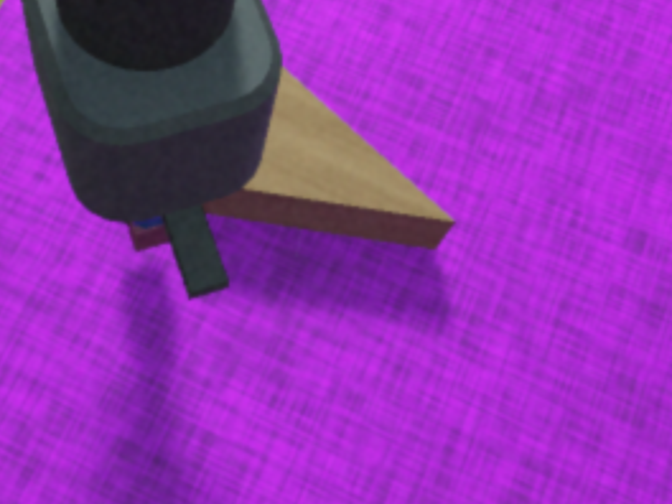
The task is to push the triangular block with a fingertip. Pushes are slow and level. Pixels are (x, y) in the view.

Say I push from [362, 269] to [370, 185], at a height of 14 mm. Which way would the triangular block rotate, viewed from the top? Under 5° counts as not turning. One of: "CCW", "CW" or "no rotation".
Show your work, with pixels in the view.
In the view, it goes mostly up.
The center of mass is at [296, 165].
The push's line passes right of the center of mass.
Pushing up, right of the center of mass, turns it counterclockwise.
Answer: CCW
